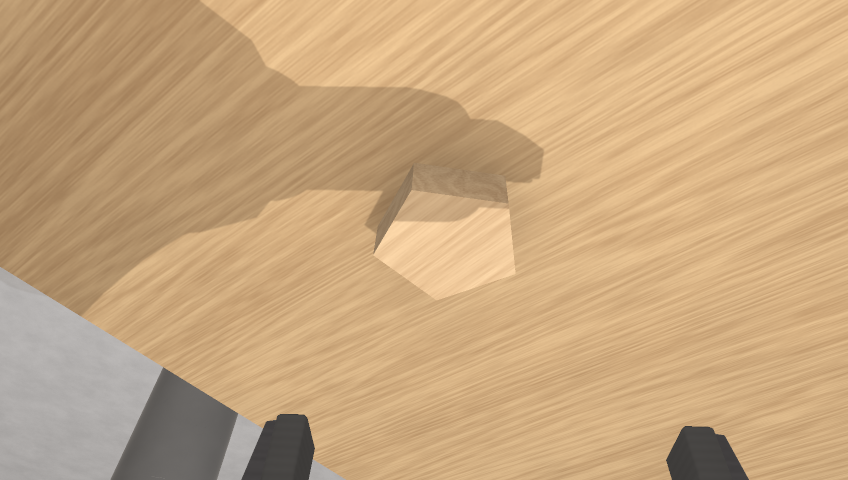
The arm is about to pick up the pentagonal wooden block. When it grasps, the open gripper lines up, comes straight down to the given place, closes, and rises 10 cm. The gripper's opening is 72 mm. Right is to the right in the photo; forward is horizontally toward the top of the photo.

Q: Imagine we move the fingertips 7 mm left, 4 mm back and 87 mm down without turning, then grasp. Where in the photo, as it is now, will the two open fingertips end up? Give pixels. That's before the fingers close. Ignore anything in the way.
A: (342, 195) and (568, 199)

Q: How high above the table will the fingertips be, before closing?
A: 5 mm

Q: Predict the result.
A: It's held firmly, and lifts cleanly.

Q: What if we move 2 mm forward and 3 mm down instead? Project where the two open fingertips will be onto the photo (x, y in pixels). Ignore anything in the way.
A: (313, 410) and (671, 421)

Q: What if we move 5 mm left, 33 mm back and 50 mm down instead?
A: (338, 344) and (576, 350)

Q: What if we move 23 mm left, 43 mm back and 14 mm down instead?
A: (257, 468) and (526, 477)

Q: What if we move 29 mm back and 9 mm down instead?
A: (333, 461) and (628, 470)
